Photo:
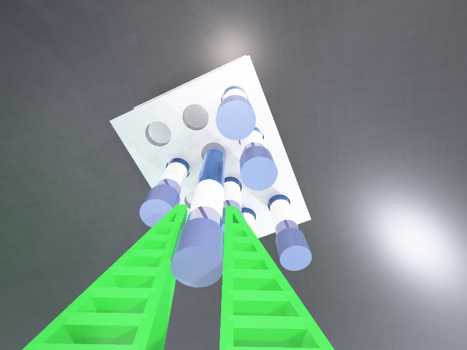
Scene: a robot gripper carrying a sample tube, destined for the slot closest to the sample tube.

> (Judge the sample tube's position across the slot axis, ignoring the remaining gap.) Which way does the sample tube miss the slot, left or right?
right
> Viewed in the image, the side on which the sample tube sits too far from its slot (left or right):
Right
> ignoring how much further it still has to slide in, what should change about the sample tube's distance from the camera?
make it closer
